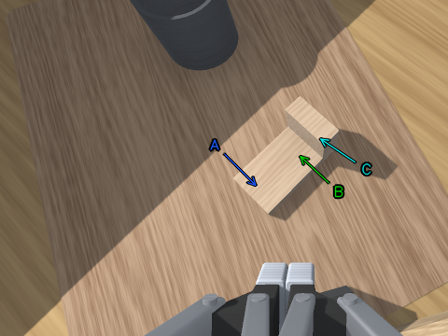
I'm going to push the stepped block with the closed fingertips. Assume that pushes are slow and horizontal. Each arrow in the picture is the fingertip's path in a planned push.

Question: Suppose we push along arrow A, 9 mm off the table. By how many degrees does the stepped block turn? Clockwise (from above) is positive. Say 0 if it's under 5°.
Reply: -29
